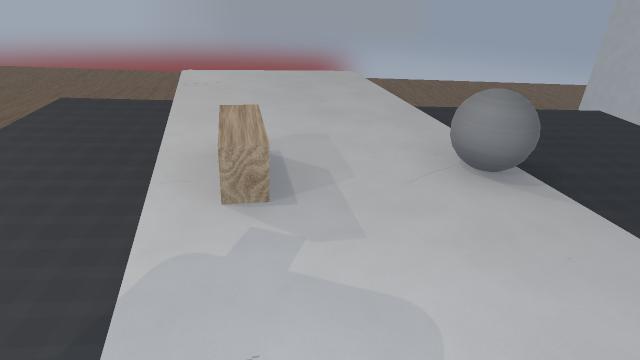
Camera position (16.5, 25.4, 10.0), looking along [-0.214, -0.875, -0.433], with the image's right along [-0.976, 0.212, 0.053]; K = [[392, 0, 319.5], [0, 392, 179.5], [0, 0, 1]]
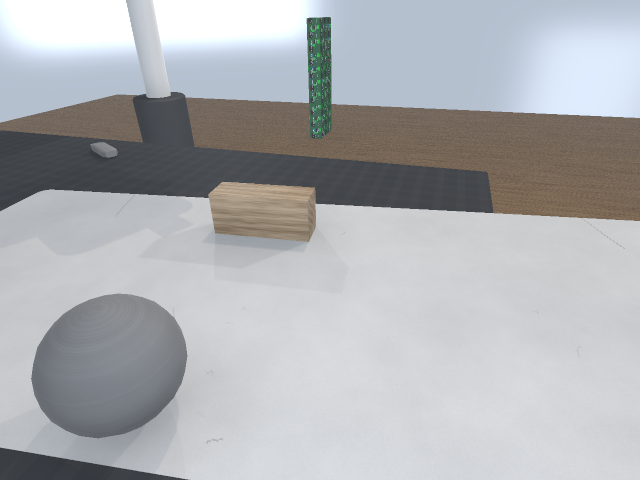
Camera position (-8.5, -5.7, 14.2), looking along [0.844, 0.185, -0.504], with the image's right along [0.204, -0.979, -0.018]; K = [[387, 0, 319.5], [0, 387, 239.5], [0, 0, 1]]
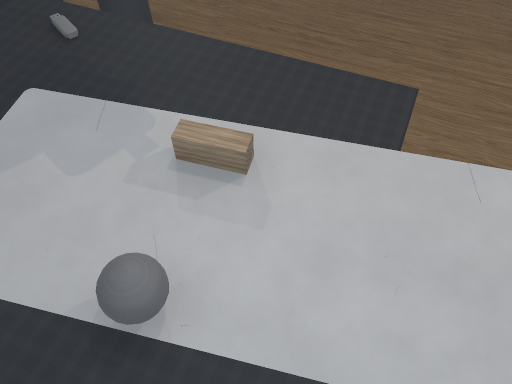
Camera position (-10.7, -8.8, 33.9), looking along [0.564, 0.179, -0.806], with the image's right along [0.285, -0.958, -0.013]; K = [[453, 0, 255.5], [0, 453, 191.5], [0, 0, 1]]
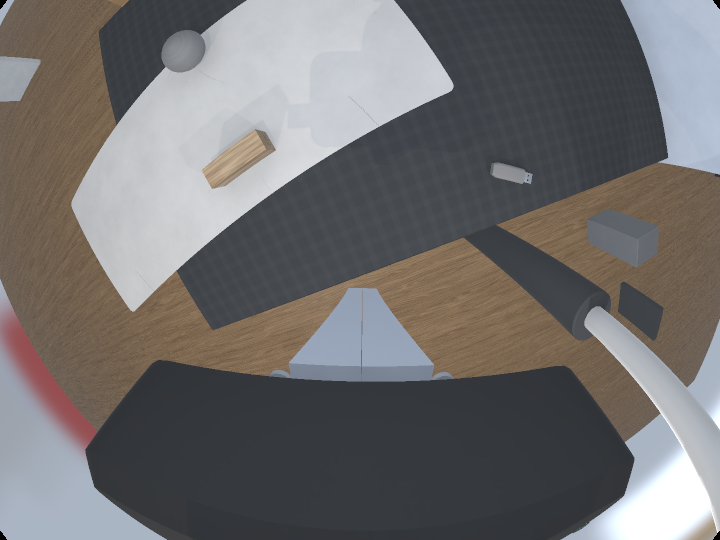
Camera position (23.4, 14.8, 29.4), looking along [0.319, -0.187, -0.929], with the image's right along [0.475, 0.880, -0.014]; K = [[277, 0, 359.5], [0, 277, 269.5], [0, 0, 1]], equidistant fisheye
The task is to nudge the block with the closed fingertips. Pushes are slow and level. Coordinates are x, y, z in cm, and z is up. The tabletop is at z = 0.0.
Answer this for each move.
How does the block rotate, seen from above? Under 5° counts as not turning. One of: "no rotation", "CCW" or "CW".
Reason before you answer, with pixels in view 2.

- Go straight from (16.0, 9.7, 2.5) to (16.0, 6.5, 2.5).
Center of mass: (264, 210)
Path: (189, 194) to (229, 197)
The line of the push goes through the center of mass.
That leaves almost no lever to turn it.
Answer: no rotation
